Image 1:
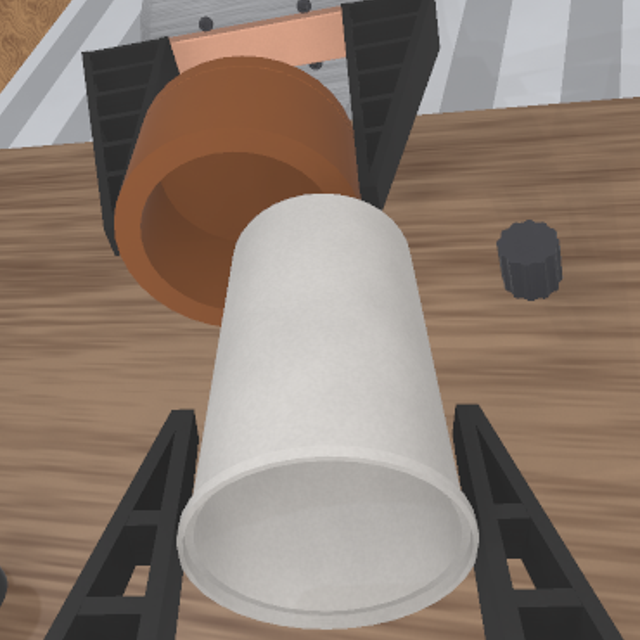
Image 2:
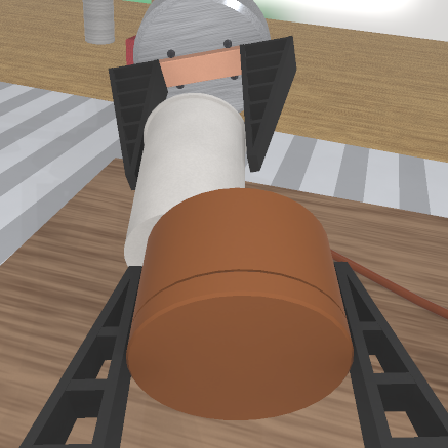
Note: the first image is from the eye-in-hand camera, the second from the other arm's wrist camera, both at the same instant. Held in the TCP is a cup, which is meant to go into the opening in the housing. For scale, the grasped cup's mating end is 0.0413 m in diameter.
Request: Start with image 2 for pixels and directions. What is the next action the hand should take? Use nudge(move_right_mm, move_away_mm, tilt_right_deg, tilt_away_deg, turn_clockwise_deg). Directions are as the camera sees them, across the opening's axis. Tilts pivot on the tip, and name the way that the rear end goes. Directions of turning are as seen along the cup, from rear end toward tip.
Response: nudge(17.7, -8.2, 0, 0, 0)
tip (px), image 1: (321, 267)
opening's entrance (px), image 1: (240, 237)
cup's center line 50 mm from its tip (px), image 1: (325, 439)
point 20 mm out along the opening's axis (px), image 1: (233, 292)
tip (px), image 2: (184, 256)
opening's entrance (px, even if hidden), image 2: (237, 258)
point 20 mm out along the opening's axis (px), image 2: (236, 215)
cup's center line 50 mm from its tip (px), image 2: (193, 168)
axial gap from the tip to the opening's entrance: 7.5 mm
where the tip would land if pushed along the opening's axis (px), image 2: (182, 273)
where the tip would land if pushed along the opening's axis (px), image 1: (321, 248)
